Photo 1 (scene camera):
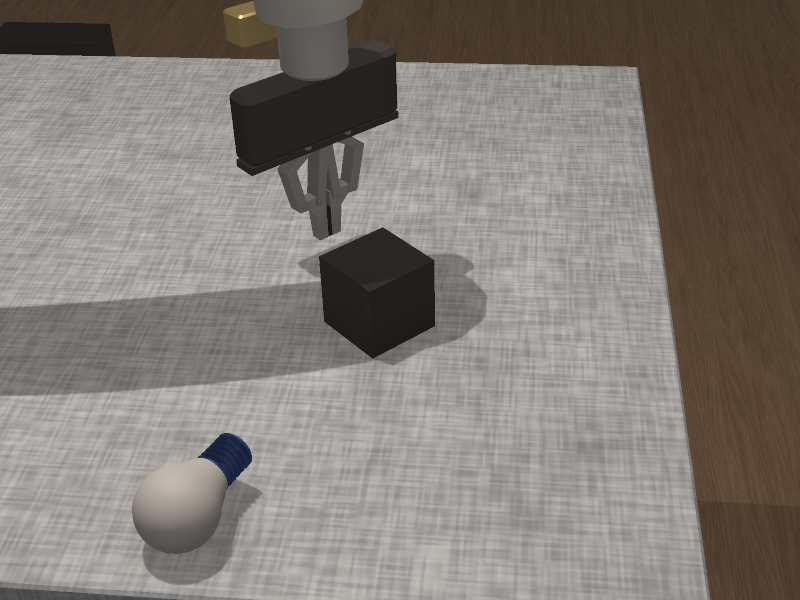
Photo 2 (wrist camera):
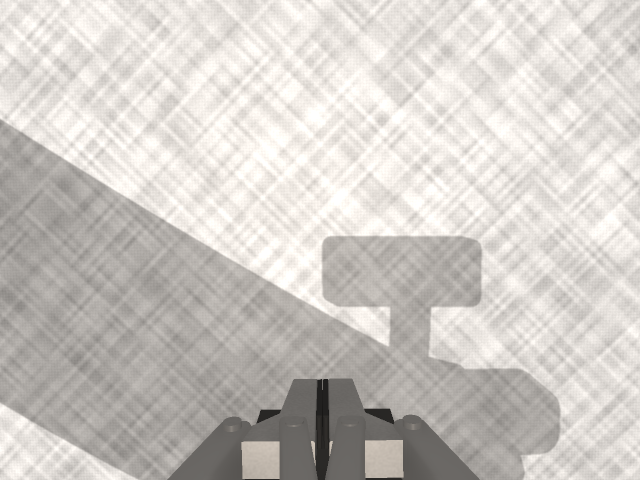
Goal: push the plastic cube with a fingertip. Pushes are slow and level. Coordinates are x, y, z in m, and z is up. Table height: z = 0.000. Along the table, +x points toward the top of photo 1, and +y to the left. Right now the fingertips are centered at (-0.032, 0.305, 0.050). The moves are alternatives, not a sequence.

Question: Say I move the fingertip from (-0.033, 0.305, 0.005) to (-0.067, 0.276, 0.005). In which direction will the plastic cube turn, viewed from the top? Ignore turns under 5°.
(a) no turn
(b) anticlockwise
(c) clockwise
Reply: a

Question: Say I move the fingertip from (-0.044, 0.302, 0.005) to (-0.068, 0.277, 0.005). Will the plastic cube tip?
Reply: No.

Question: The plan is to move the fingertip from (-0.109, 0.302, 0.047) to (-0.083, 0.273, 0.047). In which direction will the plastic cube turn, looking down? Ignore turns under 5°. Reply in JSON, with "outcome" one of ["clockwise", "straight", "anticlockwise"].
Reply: {"outcome": "straight"}

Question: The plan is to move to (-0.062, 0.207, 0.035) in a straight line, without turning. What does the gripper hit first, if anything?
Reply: The plastic cube

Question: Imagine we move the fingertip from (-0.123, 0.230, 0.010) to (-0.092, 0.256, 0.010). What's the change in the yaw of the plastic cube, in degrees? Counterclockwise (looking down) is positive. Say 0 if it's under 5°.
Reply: 0

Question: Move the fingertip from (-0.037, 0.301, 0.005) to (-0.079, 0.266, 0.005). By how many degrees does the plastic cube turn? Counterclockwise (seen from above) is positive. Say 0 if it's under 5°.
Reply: 0

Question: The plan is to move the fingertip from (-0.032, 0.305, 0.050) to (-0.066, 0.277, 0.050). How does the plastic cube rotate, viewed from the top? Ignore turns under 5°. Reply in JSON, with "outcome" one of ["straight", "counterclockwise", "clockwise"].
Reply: {"outcome": "straight"}

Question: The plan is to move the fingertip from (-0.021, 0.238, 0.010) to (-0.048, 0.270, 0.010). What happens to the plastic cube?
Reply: It slides, and turns counterclockwise by about 40° (seen from above).

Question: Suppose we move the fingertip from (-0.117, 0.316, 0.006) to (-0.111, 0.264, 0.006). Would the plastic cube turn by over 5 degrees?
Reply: Yes.

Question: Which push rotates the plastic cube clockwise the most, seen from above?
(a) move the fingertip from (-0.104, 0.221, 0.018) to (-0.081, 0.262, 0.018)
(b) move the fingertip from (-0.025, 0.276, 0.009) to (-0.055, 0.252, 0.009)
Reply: (b)
